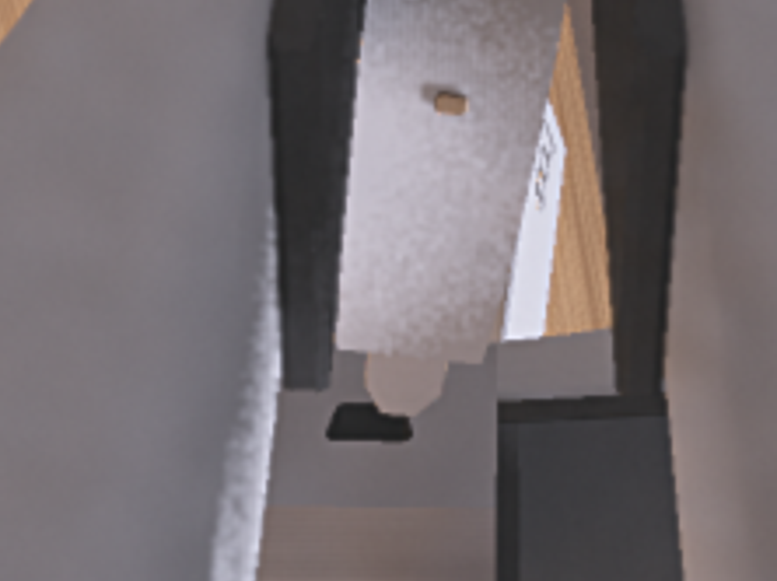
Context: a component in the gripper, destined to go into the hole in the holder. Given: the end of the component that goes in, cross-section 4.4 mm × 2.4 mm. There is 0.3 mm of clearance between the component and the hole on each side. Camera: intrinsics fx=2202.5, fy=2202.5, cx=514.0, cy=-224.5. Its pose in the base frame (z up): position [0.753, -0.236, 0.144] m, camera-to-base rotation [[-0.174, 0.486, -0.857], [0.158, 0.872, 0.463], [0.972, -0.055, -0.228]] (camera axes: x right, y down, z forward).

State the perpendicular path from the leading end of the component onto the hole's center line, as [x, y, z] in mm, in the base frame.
[-3.0, -0.4, -2.4]

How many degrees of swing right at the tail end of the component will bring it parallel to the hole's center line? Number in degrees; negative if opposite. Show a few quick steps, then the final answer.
Leading end at (398, 408)
20 mm back along its center line: (447, 96)
If it were straight, that would be at (396, 120)
The difference has a component of 52.7 px right
At about 19.64 px/mm, that's 52.7 / 19.64 = 2.7 mm
Its tail end leans asin(2.7 / 20) = 8° that way, so its leading end points left
Answer: -8

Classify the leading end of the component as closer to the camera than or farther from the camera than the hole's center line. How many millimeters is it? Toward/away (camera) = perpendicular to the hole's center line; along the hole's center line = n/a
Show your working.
Leading end at (398, 408), hole at (369, 421)
Gap along the axis ≈ 4.5 mm
Pushed straight in, it lands at (399, 467)
Its miss has a component of 46.3 px closer to the camera
Scale that way ≈ 13.41 px/mm
Offset = 46.3 / 13.41 = 3.5 mm
Answer: Closer, 3.5 mm

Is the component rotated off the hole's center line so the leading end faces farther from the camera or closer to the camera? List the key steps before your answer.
If it were straight, the component would be seen about 44° from end-on
It's seen about 51° from end-on
Its tail end leans 51 - 44 = 7° farther from the camera, so its leading end points closer to the camera
Answer: Closer

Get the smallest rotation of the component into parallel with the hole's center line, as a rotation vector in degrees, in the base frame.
[6, 1, 8]

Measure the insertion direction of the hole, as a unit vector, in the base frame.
[0.00, 0.98, -0.18]

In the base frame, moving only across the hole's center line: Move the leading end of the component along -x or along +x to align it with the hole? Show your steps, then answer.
Move right ≈ -1.6 mm, along [-0.23, 0.18, 0.96]
Move farther from the camera ≈ 3.5 mm, along [-0.97, -0.04, -0.23]
x: -1.6 × -0.23 + 3.5 × -0.97 = -3.0 mm
Answer: -x
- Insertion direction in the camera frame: [-0.02, 0.87, 0.50]
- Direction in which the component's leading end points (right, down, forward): [-0.15, 0.91, 0.38]
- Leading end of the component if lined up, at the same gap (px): (368, 363)
